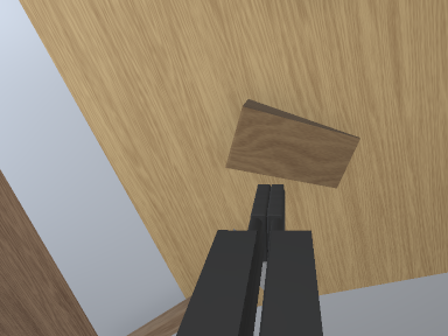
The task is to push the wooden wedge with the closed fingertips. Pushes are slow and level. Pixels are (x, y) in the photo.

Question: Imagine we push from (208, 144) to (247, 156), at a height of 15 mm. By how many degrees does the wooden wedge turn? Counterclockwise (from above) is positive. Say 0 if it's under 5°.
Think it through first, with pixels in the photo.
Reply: In the photo, it goes mostly right.
The center of mass is at (279, 144).
The push's line passes below the center of mass.
Pushing right, below the center of mass, turns it counterclockwise.
Answer: 16
